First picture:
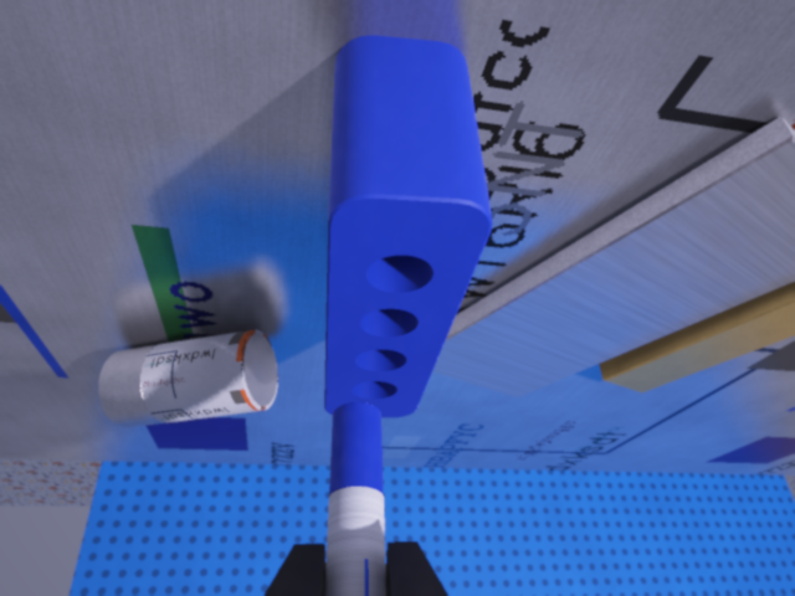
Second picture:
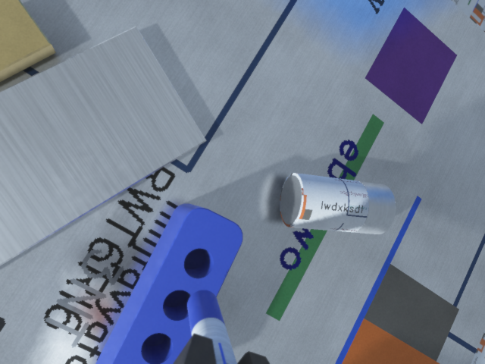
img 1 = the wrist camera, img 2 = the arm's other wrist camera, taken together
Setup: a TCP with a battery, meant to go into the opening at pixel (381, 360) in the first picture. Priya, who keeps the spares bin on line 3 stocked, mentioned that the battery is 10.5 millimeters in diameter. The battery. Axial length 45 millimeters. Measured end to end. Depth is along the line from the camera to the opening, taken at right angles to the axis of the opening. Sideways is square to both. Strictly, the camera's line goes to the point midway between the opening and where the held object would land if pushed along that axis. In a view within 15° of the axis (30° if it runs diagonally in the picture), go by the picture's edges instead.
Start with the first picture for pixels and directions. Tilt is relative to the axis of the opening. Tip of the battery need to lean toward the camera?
Yes
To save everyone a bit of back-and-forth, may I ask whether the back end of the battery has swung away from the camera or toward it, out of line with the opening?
Toward
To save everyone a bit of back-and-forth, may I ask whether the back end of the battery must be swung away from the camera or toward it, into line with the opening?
Away
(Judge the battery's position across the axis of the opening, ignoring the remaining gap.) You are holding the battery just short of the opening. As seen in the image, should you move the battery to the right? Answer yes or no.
Yes
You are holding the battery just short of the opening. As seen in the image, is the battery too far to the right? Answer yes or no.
No
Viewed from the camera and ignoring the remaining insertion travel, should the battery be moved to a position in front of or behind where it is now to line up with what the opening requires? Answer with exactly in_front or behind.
in_front
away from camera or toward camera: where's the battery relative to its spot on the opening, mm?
away from camera, 5.4 mm
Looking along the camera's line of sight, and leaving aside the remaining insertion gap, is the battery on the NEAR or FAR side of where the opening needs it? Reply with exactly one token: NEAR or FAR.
FAR
